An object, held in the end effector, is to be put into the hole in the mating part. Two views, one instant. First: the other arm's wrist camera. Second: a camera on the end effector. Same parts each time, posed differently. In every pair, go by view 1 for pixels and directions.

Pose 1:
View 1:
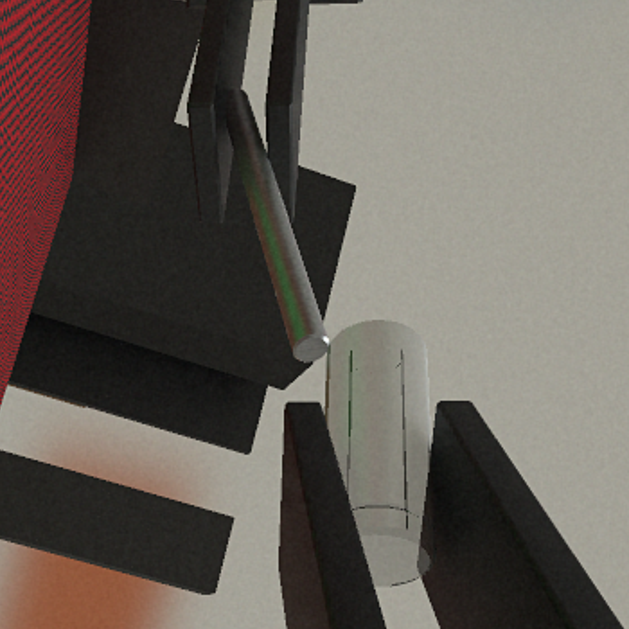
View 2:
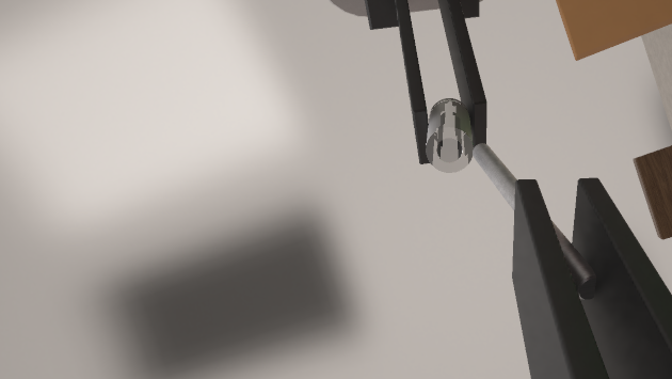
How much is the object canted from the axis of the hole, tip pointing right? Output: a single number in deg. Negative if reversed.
+14
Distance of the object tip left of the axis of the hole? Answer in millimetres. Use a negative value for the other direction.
+8.1
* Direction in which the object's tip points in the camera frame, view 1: [0.14, 0.77, -0.62]

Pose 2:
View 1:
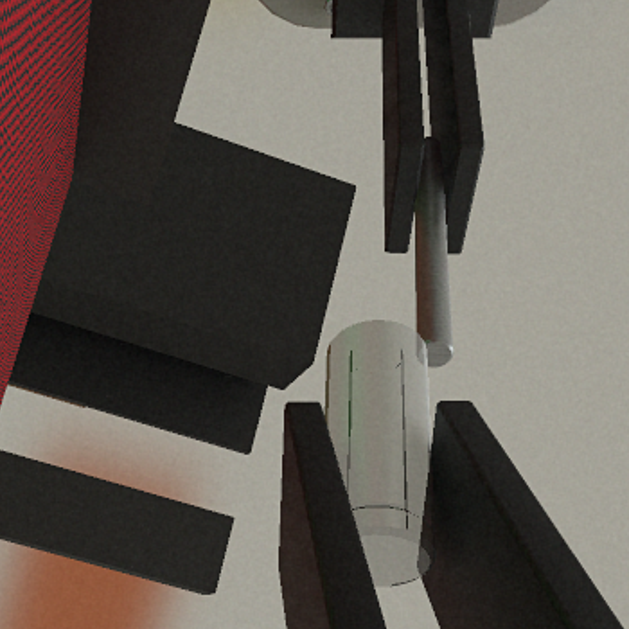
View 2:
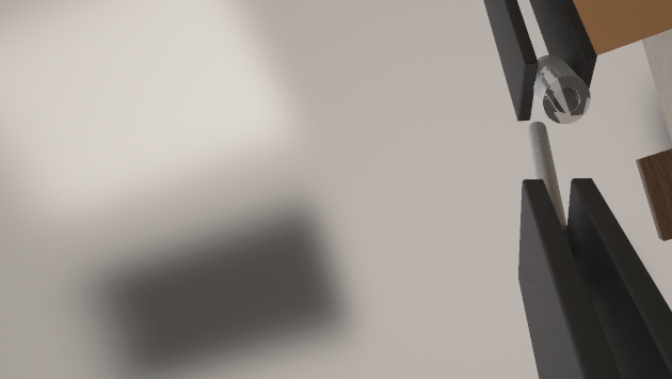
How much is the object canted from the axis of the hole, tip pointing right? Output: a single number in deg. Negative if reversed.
-1
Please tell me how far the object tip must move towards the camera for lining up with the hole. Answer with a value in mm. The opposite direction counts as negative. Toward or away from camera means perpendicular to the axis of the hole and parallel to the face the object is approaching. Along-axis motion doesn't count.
+6.8
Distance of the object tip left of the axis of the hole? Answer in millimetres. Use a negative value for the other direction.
-7.4
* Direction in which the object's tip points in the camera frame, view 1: [-0.15, 0.70, -0.70]
